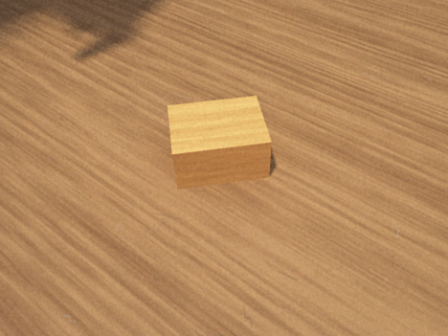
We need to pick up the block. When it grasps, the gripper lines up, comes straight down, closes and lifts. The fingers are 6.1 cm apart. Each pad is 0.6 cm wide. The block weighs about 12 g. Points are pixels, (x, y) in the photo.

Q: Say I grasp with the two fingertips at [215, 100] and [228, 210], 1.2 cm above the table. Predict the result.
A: It's held firmly, and lifts cleanly.
